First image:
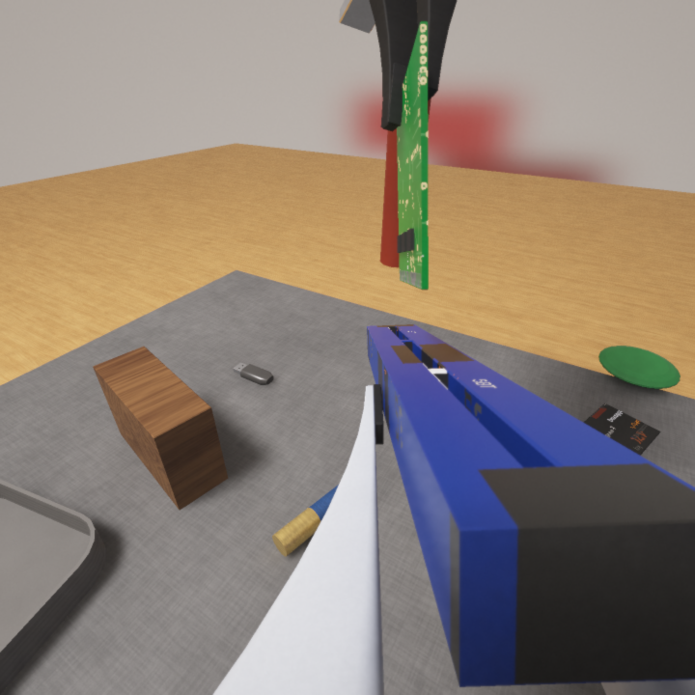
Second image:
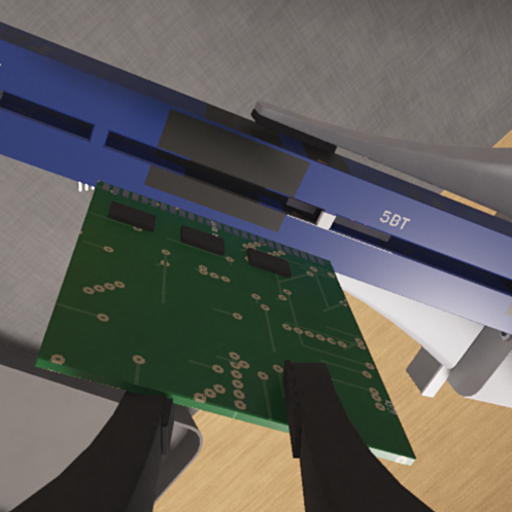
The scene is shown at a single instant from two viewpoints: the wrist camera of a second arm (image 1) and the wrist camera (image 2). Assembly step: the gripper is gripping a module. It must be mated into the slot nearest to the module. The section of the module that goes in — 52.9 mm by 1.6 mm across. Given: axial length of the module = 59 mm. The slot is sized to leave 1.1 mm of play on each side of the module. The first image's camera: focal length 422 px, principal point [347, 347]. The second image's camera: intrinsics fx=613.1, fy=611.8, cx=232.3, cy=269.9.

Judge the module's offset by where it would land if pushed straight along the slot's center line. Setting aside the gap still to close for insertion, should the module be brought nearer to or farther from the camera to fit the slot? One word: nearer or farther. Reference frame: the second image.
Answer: nearer
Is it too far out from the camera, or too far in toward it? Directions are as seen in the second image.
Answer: Too far out from the camera, 2.8 mm.
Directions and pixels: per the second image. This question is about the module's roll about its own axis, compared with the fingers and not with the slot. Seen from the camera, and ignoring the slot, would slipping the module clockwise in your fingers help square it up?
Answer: No
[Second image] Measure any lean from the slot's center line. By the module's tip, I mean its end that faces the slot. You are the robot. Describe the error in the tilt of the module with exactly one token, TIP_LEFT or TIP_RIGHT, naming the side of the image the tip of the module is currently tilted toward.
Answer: TIP_LEFT
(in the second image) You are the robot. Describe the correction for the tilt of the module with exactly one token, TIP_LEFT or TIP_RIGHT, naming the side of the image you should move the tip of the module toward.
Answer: TIP_RIGHT
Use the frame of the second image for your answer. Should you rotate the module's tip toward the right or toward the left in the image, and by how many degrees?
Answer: Toward the right, 3°
